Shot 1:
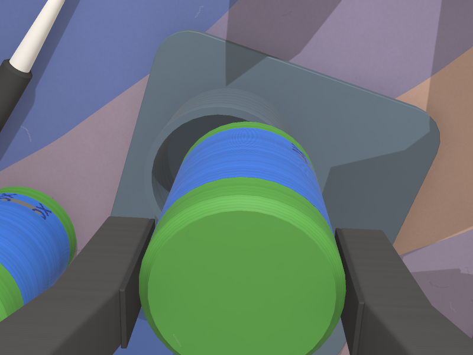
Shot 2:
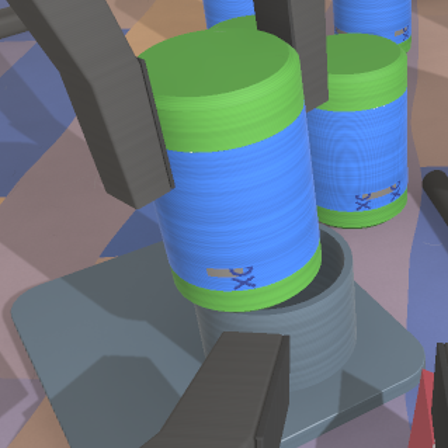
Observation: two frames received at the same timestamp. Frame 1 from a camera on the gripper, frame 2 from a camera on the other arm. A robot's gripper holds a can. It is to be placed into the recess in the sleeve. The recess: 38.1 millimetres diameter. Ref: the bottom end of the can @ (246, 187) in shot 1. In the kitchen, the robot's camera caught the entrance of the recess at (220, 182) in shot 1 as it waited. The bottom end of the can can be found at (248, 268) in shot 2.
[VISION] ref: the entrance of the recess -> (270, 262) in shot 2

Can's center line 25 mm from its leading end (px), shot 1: (244, 225)
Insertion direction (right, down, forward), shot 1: [0.07, -0.33, 0.94]
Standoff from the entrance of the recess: 2.5 mm
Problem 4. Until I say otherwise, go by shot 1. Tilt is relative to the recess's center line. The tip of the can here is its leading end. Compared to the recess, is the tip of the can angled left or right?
Left.
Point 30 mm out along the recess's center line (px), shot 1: (206, 228)
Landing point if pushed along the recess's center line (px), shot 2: (250, 276)
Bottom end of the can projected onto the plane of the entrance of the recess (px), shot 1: (247, 184)
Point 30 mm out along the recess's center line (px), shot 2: (257, 159)
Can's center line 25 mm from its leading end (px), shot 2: (233, 184)
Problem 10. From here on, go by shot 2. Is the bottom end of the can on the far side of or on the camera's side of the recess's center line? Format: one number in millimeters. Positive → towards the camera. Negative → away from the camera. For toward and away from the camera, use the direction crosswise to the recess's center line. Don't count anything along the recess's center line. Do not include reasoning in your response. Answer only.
4.7
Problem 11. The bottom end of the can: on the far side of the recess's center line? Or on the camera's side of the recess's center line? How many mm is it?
4.7 mm to the camera's side
